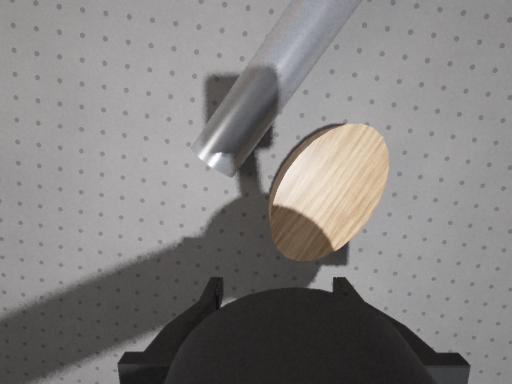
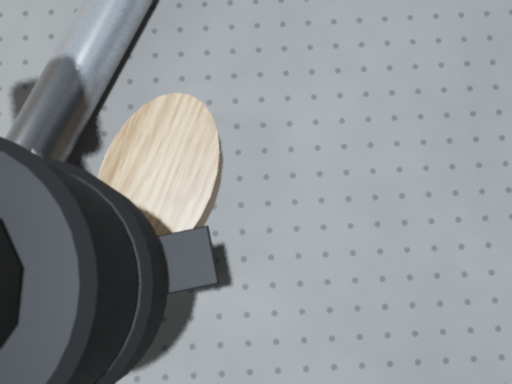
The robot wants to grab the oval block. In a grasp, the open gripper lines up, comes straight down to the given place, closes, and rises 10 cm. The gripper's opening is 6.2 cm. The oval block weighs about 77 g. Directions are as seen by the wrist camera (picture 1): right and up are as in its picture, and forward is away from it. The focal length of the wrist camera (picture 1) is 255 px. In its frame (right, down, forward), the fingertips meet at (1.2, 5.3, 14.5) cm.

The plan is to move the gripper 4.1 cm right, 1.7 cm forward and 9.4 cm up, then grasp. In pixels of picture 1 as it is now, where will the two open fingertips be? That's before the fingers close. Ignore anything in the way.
(290, 128) and (388, 127)

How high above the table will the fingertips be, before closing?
1.3 cm

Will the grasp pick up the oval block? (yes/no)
no

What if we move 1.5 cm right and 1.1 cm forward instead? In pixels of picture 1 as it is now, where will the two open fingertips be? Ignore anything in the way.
(250, 278) and (351, 278)

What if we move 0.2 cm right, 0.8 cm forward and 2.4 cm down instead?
(228, 320) and (332, 320)

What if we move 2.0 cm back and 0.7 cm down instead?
(218, 314) and (344, 314)

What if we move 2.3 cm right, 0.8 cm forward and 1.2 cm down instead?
(263, 300) and (367, 300)

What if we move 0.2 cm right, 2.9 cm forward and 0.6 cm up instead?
(231, 260) and (321, 260)

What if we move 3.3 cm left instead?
(165, 285) and (274, 285)
